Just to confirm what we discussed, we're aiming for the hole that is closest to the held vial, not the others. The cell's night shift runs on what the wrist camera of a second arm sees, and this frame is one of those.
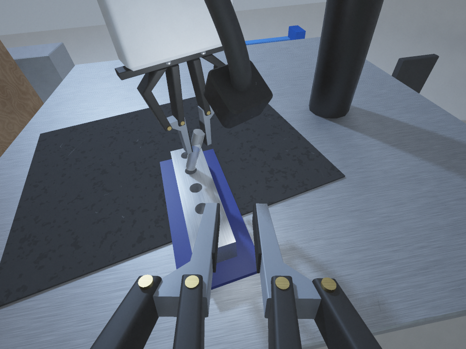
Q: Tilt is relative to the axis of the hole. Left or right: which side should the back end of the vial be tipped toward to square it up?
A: Left
